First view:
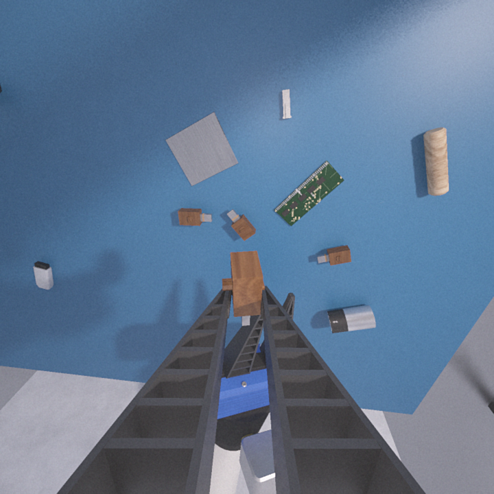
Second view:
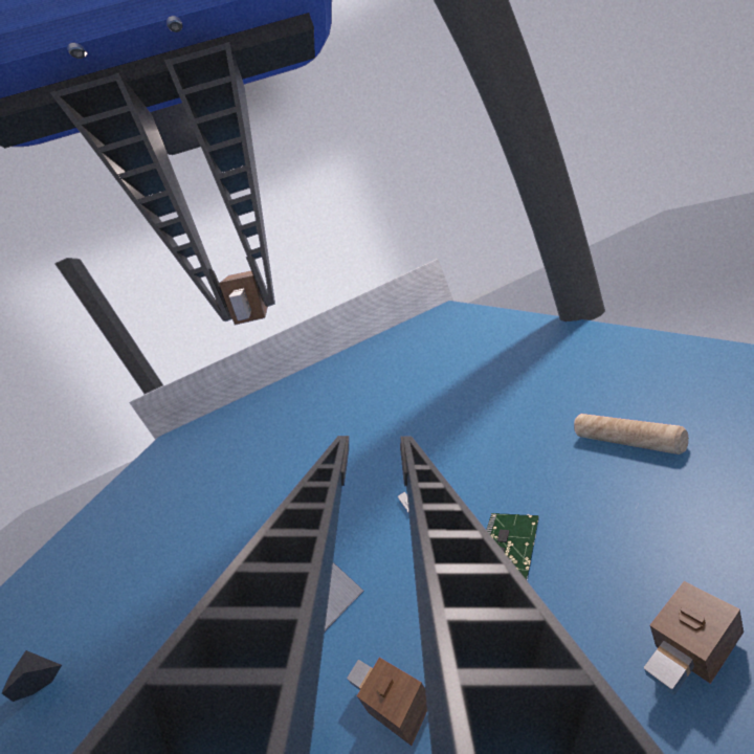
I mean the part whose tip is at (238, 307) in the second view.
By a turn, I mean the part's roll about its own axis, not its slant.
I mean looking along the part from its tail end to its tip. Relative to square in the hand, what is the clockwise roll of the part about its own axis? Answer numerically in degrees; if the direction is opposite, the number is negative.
-6.8
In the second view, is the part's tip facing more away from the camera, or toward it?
Toward
